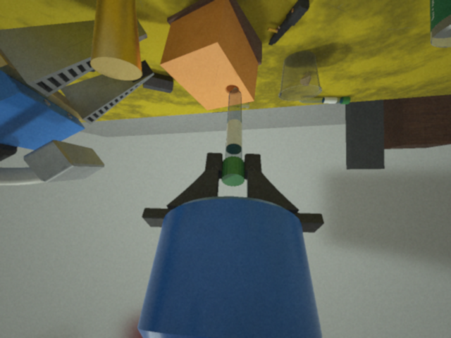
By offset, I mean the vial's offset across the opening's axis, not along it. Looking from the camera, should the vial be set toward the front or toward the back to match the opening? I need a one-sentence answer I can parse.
It should be set toward the back.
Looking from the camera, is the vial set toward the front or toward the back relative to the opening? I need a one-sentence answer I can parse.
It is set toward the front.
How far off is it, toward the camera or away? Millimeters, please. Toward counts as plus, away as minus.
+16 mm
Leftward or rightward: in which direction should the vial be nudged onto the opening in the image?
Leftward
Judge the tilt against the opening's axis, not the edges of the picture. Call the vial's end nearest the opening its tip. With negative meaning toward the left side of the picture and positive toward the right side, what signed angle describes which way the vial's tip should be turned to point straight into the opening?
+3°
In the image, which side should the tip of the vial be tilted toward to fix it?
Right
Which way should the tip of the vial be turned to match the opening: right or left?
Right
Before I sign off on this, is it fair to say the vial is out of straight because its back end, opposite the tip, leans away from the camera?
No
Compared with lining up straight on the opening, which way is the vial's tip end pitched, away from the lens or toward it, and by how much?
Away from the lens, 22°
